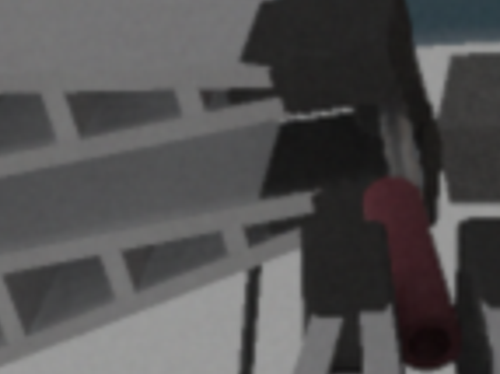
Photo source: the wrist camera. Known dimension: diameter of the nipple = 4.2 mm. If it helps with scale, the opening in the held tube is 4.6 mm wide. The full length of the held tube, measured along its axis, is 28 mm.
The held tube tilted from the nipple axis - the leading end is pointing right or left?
Left

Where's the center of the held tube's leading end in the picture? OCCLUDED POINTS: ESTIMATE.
(391, 200)

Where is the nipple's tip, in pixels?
(410, 196)

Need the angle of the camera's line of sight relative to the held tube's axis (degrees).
34

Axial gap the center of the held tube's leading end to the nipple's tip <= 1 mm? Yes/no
Yes

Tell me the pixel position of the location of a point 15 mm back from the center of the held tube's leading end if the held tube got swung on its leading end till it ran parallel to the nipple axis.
(405, 273)

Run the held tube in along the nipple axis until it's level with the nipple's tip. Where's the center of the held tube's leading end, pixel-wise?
(391, 198)
